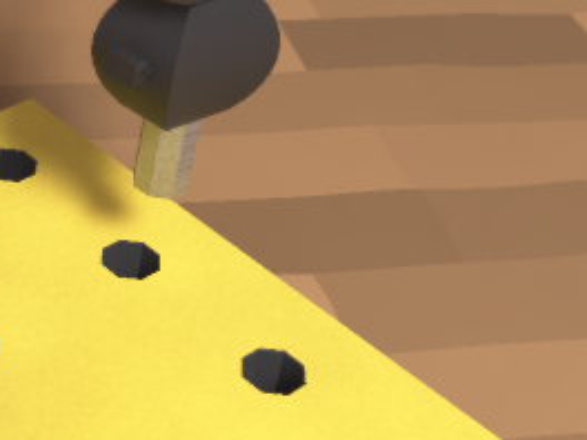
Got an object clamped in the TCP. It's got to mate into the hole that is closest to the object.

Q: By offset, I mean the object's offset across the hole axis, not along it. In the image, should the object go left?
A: Yes
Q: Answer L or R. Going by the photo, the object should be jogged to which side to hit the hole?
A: L
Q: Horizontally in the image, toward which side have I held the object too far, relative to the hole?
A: The right.
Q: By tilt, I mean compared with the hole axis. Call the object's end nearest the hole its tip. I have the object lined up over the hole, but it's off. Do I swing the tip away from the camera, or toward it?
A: Away from the camera.
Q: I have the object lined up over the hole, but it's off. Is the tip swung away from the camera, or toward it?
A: Toward the camera.
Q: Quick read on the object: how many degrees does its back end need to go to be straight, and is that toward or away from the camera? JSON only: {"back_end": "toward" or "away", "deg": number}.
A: {"back_end": "toward", "deg": 7}
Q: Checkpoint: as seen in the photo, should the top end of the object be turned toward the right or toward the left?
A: left
